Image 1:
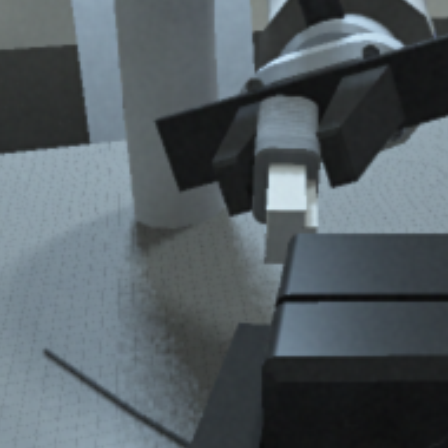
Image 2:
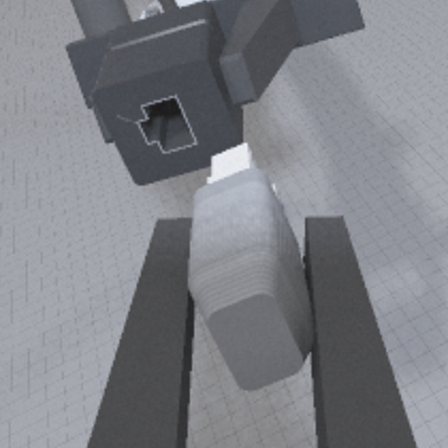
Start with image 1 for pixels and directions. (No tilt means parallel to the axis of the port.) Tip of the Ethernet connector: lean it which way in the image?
Left

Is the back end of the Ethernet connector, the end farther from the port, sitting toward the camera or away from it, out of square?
Toward the camera

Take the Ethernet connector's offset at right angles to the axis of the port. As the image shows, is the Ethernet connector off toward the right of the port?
No

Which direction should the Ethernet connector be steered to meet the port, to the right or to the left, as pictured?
It should be steered to the right.
